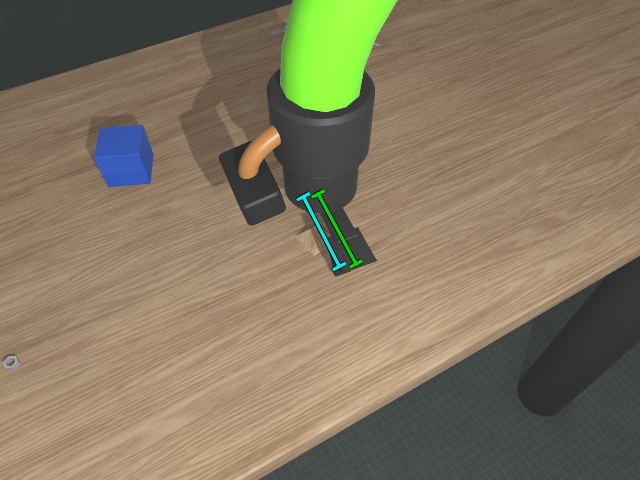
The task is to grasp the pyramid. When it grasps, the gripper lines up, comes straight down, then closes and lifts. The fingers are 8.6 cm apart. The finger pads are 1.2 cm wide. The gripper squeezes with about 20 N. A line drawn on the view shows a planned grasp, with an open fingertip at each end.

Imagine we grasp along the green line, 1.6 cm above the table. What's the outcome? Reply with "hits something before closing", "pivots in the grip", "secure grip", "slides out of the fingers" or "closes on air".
closes on air
